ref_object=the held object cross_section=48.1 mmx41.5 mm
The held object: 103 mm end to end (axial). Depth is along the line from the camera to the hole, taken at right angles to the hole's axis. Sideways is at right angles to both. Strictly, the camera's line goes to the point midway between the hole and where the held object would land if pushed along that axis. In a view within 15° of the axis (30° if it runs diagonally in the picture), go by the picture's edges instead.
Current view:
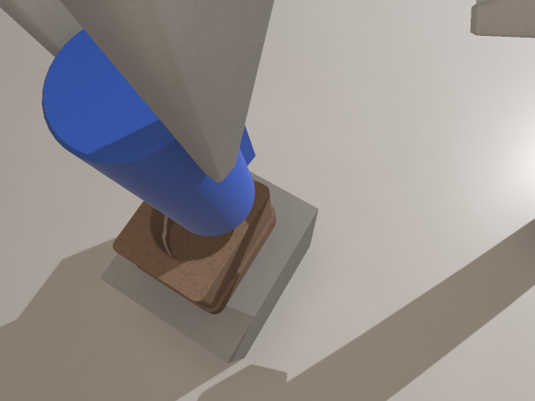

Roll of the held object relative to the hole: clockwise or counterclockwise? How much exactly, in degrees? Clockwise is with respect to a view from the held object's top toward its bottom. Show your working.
Across its bottom, its midline runs from [182, 231] to [241, 157]
Matched to the hole, that would run from [186, 234] to [237, 155]
So it's rolled about 7° clockwise
=> 7° clockwise
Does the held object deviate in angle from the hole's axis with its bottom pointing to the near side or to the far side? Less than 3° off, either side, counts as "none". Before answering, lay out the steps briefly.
If it were straight, the held object would be seen about 22° from end-on
It's seen about 20° from end-on
Its top leans 22 - 20 = 2° to the near side, so its bottom points to the far side
=> none
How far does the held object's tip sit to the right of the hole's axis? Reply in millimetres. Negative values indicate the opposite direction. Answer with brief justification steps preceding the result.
Bottom at [212, 194], hole at [192, 217]
Gap along the axis ≈ 10.9 mm
Pushed straight in, it lands at [216, 201]
Its miss has a component of 29.1 px right
Scale that way ≈ 2.01 px/mm
Offset = 29.1 / 2.01 = 14.5 mm
=> 14.5
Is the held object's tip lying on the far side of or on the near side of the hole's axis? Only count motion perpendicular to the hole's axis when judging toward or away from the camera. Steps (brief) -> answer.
Bottom at [212, 194], hole at [192, 217]
Gap along the axis ≈ 10.9 mm
Pushed straight in, it lands at [216, 201]
Its miss has a component of 1.8 px to the far side
Scale that way ≈ 1.86 px/mm
Offset = 1.8 / 1.86 = 1.0 mm
=> far side
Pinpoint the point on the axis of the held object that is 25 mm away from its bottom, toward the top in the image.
[199, 178]
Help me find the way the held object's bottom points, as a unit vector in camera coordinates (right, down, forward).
[0.10, 0.25, 0.96]
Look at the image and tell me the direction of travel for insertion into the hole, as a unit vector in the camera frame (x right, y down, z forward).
[0.04, 0.33, 0.94]
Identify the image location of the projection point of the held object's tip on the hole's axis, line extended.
[187, 211]
